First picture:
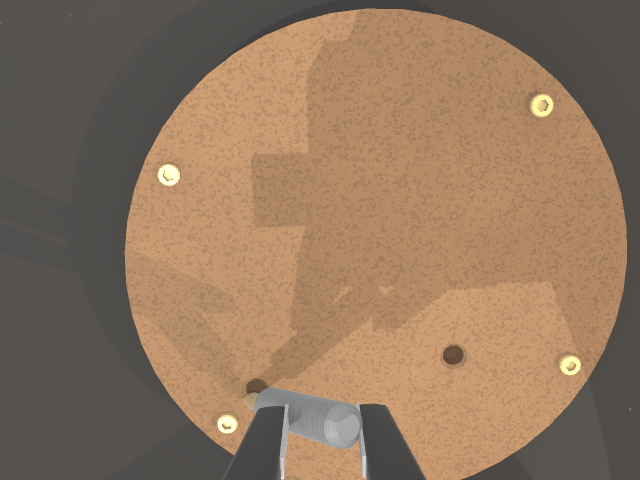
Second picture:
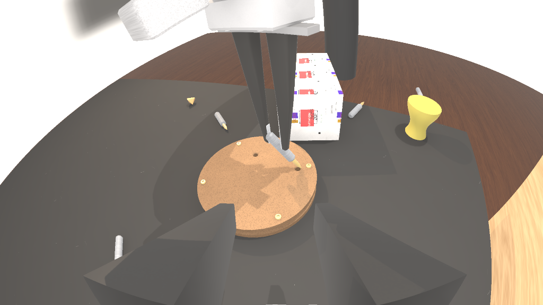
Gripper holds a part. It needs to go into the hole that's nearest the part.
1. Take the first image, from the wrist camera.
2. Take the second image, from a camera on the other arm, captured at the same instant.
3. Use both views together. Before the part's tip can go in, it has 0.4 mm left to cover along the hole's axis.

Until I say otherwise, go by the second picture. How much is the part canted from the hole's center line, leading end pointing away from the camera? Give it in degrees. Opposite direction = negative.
-3

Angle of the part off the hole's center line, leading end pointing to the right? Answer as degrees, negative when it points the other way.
34

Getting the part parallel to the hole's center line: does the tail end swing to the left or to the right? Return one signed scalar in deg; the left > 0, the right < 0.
-34

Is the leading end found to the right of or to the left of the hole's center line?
Right
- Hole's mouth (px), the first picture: (255, 390)
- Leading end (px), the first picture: (244, 398)
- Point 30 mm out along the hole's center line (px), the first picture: (244, 443)
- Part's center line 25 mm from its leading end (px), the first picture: (279, 408)
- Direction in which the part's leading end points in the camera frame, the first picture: [-0.48, 0.11, 0.87]
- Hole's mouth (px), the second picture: (297, 168)
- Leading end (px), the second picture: (301, 168)
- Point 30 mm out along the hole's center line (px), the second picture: (297, 149)
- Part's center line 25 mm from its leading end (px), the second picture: (288, 155)
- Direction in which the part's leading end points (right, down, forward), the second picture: [0.63, 0.62, 0.46]
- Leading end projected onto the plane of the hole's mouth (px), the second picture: (301, 168)
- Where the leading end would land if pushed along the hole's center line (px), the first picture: (244, 398)
